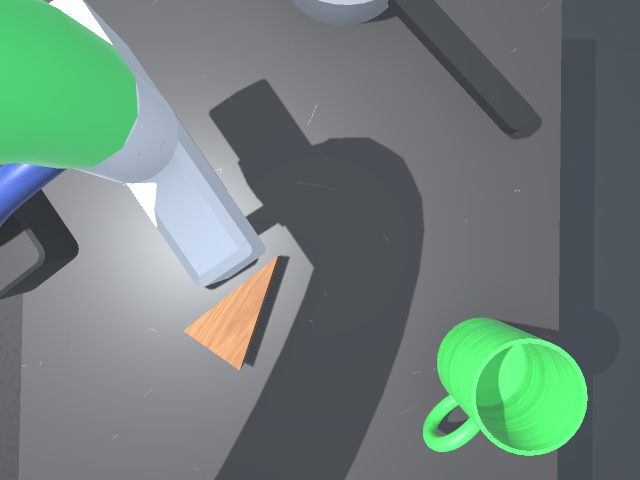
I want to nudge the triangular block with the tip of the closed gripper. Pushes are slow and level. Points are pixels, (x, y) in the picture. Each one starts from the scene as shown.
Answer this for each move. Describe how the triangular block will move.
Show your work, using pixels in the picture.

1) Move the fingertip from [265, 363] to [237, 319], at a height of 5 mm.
Center of mass: [236, 316]
Looking along the push, its line passes 2 mm left of the center of mass.
The fingertip meets that side 39° from head-on, so it slides along it, and the force ends up left of the center of mass.
That turns it clockwise.
Answer: It slides, and turns clockwise by about 35° (seen from above).

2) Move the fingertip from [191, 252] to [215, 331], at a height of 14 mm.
Center of mass: [236, 316]
Looking along the push, its line passes 19 mm right of the center of mass.
Pushing on the right turns it counterclockwise.
Answer: It slides, and turns counterclockwise by about 30° (seen from above).
